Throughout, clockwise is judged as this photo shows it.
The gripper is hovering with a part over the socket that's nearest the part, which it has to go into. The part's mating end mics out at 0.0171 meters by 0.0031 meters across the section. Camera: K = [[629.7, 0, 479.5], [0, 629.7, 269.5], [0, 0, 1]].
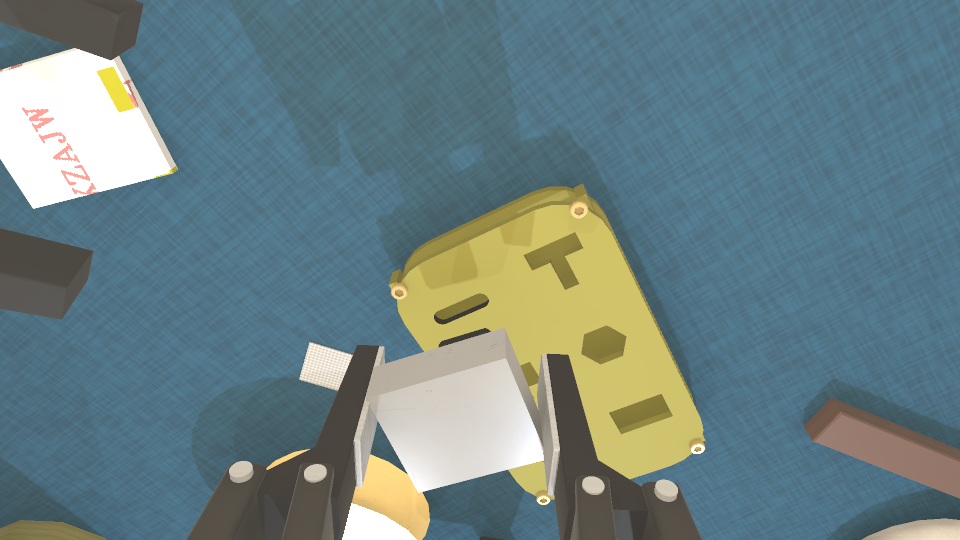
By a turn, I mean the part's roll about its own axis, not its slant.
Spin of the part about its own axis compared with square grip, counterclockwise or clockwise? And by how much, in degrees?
Counterclockwise, 23 degrees
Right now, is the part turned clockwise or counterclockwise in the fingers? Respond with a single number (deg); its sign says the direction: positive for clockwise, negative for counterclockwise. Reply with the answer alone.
-23
